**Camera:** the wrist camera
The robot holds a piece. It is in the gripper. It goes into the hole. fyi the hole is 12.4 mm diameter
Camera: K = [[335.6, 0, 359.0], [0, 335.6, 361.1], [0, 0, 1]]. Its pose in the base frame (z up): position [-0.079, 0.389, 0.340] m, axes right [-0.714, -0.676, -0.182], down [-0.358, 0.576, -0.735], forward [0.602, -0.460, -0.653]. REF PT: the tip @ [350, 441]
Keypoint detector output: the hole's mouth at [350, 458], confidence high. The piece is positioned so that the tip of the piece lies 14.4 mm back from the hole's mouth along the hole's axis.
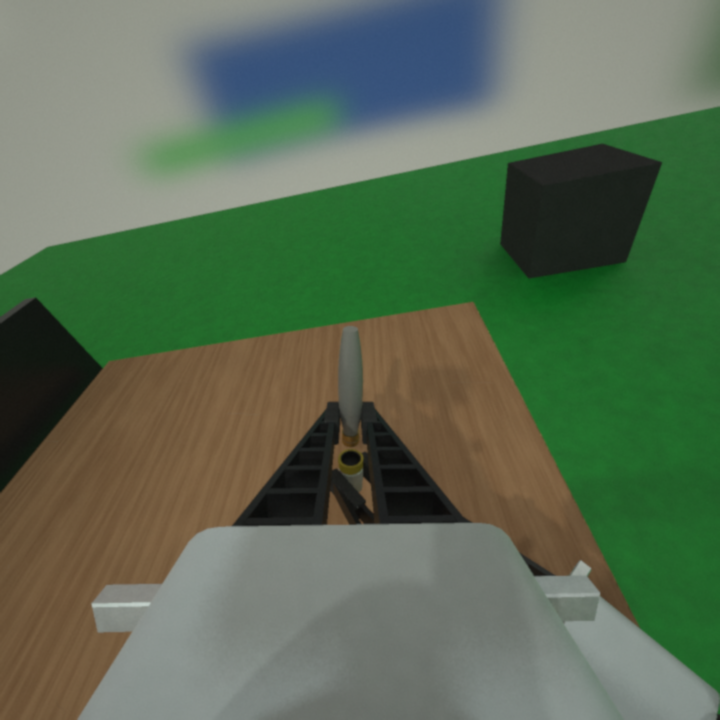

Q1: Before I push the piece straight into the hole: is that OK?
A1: Yes. It's lined up and straight, so slide it straight in.
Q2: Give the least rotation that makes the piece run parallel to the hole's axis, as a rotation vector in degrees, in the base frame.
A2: [0, 0, 0]
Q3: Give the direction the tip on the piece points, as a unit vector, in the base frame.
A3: [0.00, 0.28, -0.96]
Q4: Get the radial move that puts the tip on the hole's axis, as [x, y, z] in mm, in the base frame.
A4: [0.0, 0.0, 0.0]
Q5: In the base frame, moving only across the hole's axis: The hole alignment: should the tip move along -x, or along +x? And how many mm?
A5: 0.0 mm
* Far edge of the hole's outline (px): [350, 451]
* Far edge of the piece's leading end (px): [350, 435]
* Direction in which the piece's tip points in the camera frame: [-0.01, 0.87, 0.50]
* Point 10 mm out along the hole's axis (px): [350, 446]
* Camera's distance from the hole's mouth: 22.6 cm
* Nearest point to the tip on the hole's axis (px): [350, 441]
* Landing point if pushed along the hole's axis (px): [350, 458]
